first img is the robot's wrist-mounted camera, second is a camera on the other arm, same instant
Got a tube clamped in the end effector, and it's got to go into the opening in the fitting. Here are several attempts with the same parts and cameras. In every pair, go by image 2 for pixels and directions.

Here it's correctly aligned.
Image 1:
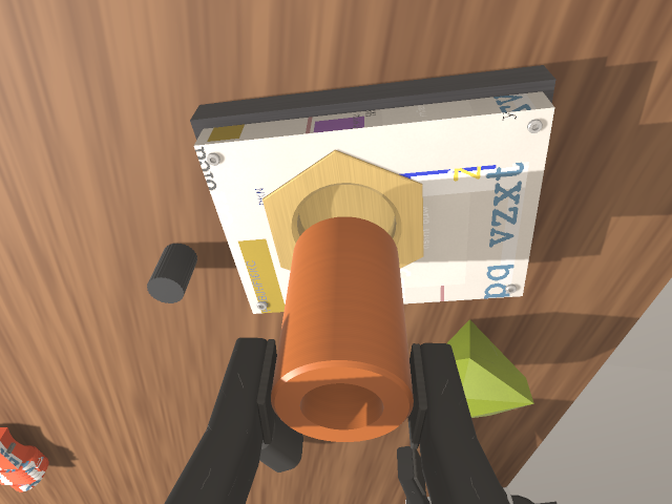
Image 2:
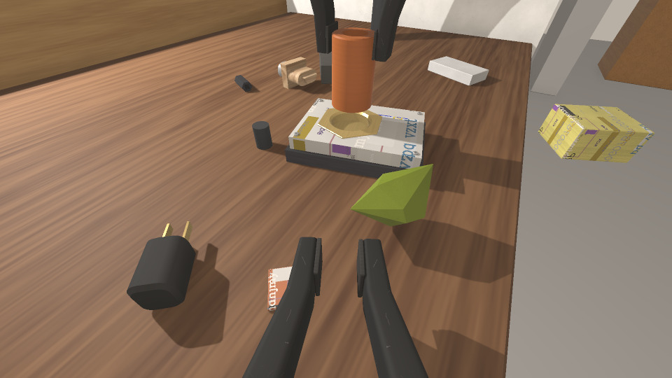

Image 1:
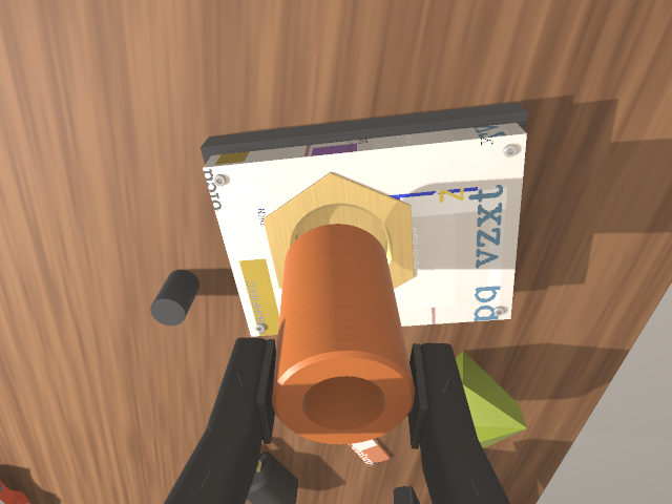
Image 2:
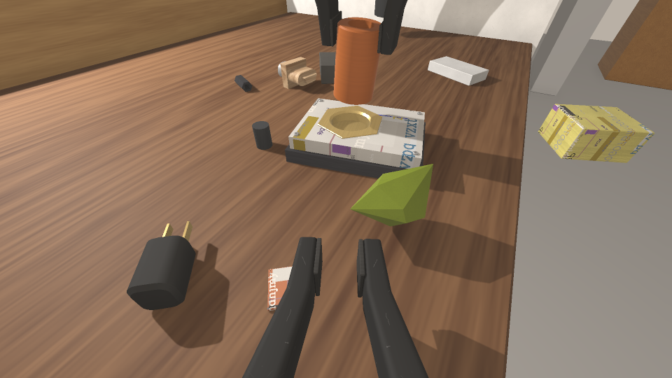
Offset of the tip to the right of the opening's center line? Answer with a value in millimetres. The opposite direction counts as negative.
+1

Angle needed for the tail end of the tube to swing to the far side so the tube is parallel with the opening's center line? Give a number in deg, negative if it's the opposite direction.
+4.1
